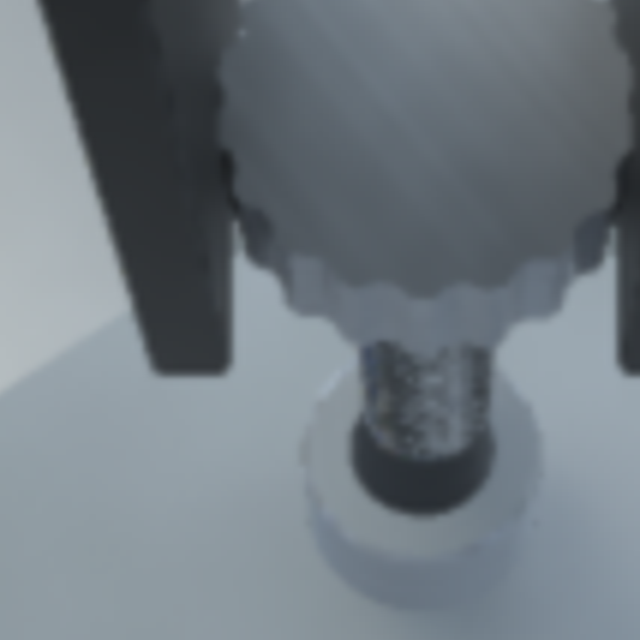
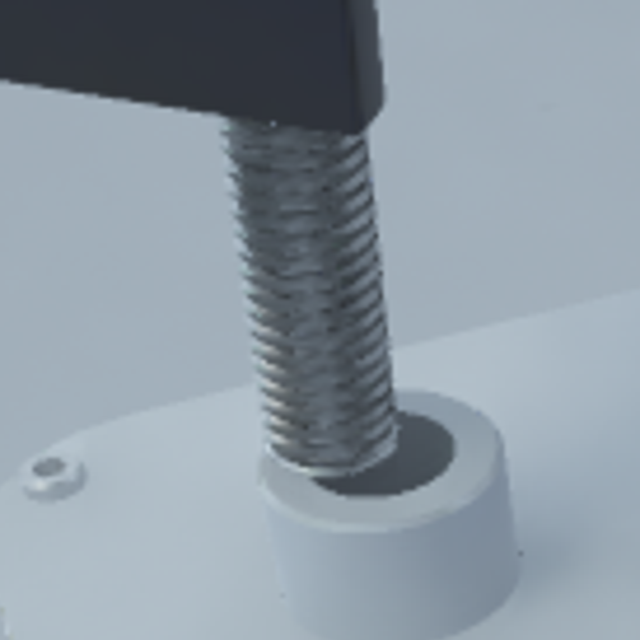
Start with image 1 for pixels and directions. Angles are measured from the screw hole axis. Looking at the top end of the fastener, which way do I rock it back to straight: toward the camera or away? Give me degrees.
Away from the camera, 4°
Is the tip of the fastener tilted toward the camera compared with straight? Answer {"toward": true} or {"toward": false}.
{"toward": false}
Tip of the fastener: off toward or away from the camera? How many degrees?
Away, 4°
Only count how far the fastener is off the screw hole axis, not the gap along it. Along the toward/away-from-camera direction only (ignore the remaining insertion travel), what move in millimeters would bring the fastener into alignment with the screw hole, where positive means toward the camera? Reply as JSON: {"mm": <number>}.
{"mm": 3}
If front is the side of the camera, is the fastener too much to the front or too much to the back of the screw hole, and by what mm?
Too much to the back, 3 mm.
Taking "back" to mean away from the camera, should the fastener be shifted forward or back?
forward
